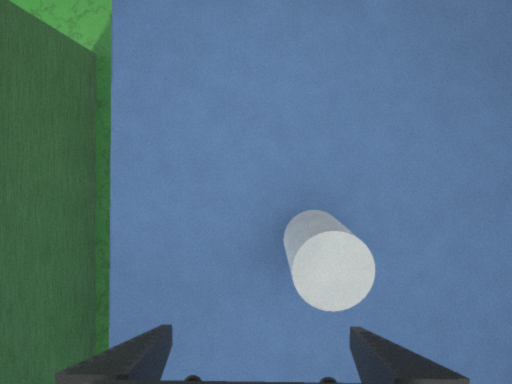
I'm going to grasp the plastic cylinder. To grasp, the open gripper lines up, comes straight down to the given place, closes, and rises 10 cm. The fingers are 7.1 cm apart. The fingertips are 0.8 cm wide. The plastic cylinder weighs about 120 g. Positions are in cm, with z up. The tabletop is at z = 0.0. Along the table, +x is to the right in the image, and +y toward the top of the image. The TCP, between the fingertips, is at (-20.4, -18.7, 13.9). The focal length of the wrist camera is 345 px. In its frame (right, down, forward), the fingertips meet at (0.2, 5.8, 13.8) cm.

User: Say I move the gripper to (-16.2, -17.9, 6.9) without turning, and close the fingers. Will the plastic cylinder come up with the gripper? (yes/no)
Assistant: yes

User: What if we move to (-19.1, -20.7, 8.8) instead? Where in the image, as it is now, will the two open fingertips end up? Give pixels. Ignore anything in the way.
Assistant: (219, 321) and (347, 322)
